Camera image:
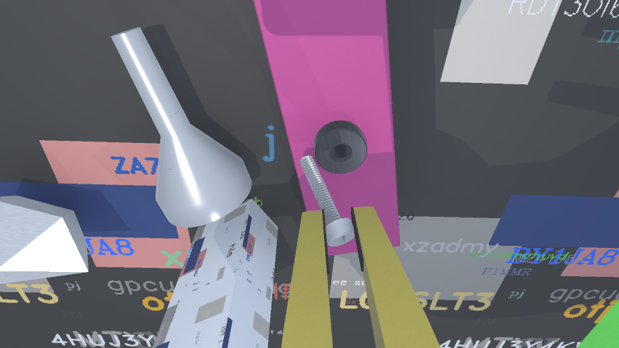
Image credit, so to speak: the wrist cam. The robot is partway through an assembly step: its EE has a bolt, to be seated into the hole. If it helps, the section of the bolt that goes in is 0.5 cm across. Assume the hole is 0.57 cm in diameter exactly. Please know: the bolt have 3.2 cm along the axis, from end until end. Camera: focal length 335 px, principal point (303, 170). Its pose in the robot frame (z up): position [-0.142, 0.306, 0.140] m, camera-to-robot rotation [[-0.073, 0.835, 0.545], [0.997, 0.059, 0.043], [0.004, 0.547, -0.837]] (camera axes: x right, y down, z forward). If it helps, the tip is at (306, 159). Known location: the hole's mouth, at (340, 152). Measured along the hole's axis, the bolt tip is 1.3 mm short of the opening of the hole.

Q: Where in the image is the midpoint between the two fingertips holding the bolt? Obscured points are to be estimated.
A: (337, 212)

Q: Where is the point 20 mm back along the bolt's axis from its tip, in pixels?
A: (327, 206)

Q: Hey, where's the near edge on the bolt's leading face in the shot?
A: (306, 155)

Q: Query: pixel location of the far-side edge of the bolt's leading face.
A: (305, 163)

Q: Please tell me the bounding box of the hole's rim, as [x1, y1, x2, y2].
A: [333, 145, 348, 159]

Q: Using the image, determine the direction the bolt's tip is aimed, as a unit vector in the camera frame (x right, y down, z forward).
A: [-0.35, -0.79, 0.51]

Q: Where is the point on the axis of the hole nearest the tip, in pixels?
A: (341, 154)

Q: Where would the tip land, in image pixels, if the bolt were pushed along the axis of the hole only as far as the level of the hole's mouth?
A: (305, 157)

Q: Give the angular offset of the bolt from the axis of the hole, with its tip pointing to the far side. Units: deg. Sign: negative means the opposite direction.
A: -26

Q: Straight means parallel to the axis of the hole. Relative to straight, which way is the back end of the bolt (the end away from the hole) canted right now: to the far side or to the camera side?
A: Far side

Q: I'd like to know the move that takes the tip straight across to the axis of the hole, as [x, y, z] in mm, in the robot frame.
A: [-2.9, 12.3, 0.0]

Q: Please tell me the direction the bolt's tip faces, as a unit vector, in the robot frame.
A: [-0.36, -0.37, -0.86]

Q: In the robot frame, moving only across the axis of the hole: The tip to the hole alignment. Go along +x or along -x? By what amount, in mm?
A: -x, 3 mm

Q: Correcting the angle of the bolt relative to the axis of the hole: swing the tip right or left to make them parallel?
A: Right

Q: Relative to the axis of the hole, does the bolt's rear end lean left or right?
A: Right

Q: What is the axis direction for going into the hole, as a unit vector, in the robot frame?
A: [0.00, 0.00, -1.00]
